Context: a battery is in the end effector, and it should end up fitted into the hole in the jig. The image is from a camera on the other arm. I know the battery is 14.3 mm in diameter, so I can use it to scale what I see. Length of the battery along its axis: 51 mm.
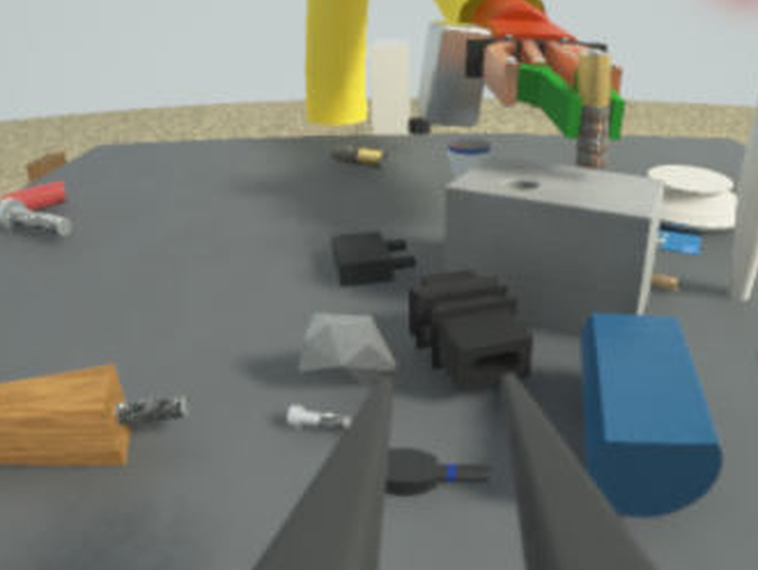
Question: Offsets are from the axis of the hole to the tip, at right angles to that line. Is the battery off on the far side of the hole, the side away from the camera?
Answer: Yes

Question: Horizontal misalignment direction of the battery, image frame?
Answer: right

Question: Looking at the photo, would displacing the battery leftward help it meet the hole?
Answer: Yes

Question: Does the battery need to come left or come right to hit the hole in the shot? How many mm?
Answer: Left, 30.1 mm

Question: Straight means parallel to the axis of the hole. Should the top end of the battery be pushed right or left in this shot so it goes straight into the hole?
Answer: Right.

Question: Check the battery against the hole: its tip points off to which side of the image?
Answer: Right
